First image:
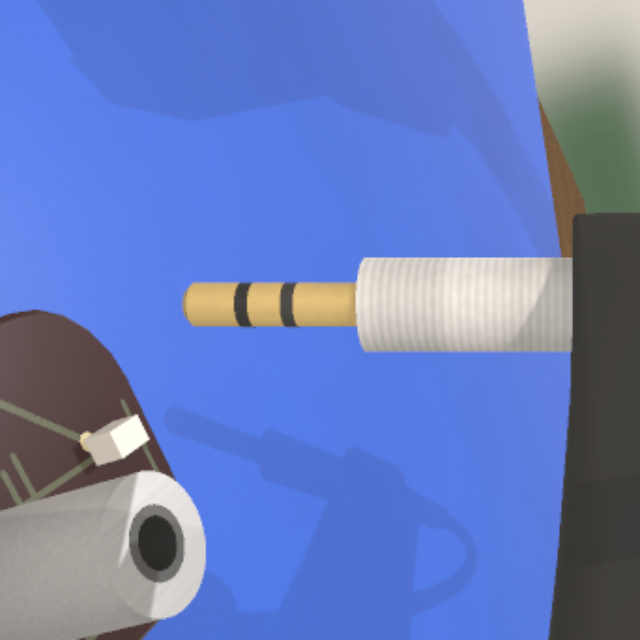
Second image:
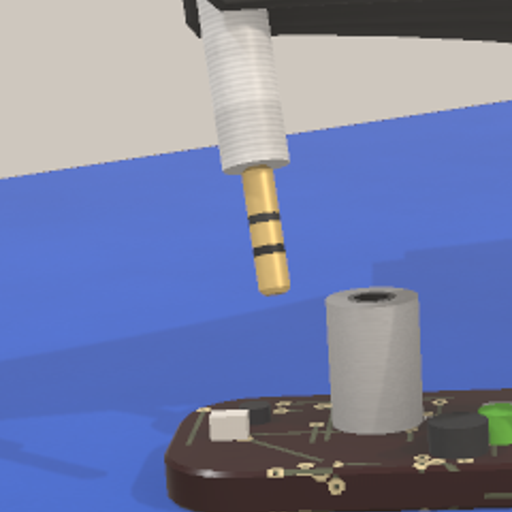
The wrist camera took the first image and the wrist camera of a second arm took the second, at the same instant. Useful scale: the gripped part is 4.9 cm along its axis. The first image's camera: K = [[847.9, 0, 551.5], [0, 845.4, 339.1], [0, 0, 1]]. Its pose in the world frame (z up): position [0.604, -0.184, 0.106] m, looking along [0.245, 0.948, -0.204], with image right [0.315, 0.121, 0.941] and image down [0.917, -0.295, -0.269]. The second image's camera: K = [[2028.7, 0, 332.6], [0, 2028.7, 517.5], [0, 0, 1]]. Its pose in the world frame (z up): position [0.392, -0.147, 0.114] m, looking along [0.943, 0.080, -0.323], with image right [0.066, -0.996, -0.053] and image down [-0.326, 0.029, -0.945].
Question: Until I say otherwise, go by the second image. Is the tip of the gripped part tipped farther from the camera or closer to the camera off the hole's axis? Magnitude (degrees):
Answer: 19 degrees closer
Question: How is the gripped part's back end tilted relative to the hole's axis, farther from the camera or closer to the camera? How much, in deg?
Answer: 19 degrees farther
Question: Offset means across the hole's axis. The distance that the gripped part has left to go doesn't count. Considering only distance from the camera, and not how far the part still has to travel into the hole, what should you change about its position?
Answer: Move it farther from the camera
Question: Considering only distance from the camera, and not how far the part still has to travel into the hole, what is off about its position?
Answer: It is too close to the camera
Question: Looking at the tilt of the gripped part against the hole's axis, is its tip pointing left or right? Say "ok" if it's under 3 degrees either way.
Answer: right
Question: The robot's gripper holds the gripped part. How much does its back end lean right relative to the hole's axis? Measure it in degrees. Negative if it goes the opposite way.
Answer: -5
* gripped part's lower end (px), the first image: [188, 304]
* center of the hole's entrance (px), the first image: [157, 543]
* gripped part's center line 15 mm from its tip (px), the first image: [379, 304]
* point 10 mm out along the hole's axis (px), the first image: [276, 512]
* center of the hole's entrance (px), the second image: [371, 297]
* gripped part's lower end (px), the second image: [275, 294]
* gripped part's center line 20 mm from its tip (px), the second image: [248, 112]
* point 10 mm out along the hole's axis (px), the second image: [367, 211]
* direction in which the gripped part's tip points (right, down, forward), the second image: [0.15, 0.99, 0.00]
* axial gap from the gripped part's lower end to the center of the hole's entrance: 4.2 mm
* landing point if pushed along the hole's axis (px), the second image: [277, 331]
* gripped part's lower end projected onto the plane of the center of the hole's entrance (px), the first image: [144, 319]
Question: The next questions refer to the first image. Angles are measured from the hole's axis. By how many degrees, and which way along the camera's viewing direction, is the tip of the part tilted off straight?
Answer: 11° toward the camera
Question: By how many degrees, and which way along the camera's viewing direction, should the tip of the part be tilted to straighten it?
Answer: 11° away from the camera
